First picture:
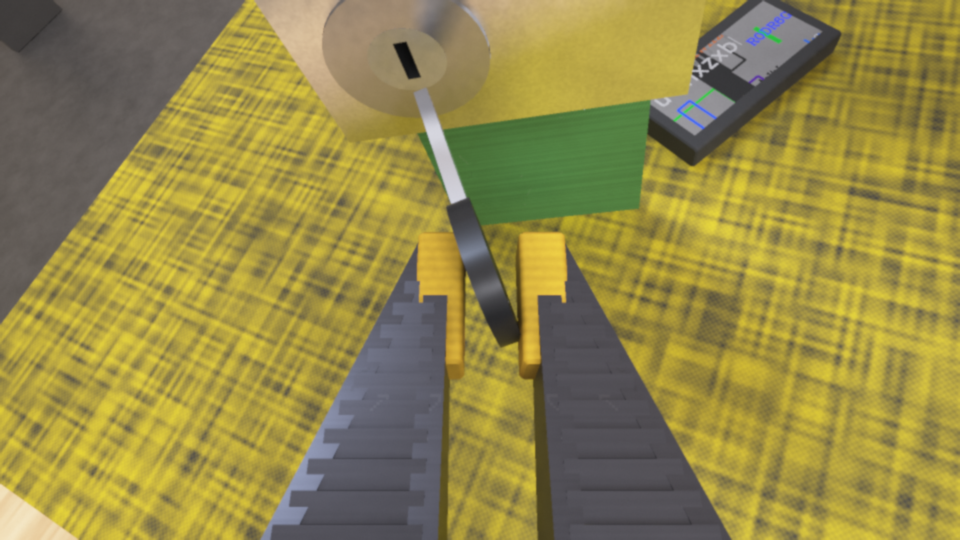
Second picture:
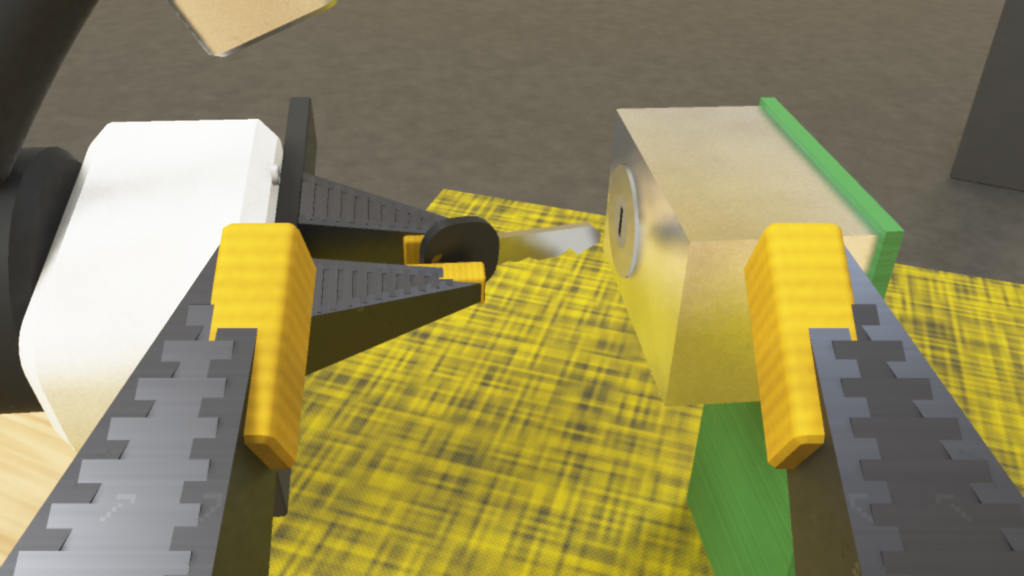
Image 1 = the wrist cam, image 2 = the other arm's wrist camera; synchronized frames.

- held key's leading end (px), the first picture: [423, 97]
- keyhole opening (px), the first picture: [407, 61]
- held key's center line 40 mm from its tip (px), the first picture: [487, 278]
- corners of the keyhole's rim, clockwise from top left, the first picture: [392, 43], [406, 41], [421, 77], [408, 79]
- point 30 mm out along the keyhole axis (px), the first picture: [396, 203]
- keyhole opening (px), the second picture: [620, 221]
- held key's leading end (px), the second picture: [598, 236]
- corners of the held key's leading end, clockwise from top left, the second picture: [596, 230], [600, 234], [599, 242], [595, 238]
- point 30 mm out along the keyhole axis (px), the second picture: [507, 225]
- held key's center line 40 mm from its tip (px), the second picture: [455, 255]
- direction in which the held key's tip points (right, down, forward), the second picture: [0.91, -0.14, 0.39]
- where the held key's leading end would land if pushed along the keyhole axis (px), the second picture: [621, 235]
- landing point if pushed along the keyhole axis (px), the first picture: [425, 70]

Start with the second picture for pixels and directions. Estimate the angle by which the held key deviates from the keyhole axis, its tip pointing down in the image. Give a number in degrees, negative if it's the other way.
-5

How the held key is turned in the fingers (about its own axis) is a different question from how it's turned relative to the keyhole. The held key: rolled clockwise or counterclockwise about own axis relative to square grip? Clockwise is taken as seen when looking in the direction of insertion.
counterclockwise

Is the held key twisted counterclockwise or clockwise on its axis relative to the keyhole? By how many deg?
counterclockwise, 1°

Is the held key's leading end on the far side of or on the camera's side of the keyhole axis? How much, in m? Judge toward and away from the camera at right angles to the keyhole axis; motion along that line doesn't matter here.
camera's side, 0.0007 m

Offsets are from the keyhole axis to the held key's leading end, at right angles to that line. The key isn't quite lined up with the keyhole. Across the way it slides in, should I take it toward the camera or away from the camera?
away

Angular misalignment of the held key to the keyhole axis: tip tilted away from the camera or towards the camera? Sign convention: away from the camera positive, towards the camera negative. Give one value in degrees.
17

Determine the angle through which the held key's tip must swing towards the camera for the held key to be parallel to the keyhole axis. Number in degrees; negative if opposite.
17

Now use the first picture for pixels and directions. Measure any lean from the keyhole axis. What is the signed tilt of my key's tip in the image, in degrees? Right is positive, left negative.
-15°

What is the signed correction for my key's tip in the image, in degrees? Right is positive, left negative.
15°
